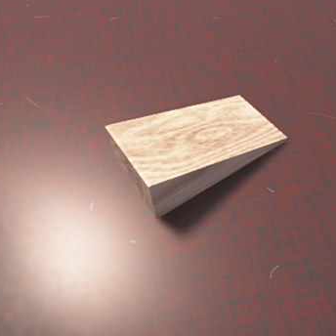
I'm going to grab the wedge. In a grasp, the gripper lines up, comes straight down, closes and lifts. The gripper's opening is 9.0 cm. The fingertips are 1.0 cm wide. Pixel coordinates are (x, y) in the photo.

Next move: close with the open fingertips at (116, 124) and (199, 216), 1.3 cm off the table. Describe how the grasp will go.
It's held firmly, and lifts cleanly.
